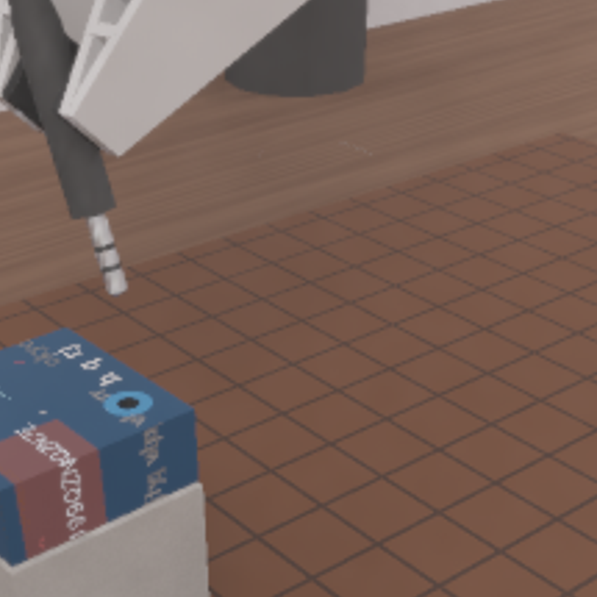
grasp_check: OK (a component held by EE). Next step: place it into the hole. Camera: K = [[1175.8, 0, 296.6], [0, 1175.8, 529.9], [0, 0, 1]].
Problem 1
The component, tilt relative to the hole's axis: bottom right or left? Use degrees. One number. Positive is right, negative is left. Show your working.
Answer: Bottom at (118, 293)
30 mm back along its center line: (63, 112)
If it were straight, that would be at (101, 115)
The difference has a component of 38.4 px left
At about 6.43 px/mm, that's 38.4 / 6.43 = 6.0 mm
Its top leans asin(6.0 / 30) = 12° that way, so its bottom points right
So: 12
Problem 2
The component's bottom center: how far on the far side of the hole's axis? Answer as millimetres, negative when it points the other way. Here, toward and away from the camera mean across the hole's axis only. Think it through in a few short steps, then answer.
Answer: Bottom at (118, 293), hole at (128, 403)
Gap along the axis ≈ 22.3 mm
Pushed straight in, it lands at (129, 406)
Its miss has a component of 3.6 px towards the camera
Scale that way ≈ 2.77 px/mm
Offset = 3.6 / 2.77 = 1.3 mm
So: -1.3
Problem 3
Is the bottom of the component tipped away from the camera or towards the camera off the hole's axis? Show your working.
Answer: If it were straight, the component would be seen about 65° from end-on
It's seen about 79° from end-on
Its top leans 79 - 65 = 14° away from the camera, so its bottom points towards the camera
So: towards
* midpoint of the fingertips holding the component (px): (52, 124)
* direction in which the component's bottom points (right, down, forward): [0.23, 0.88, 0.42]
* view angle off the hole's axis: 60 degrees
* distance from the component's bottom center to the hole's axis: 1.3 mm
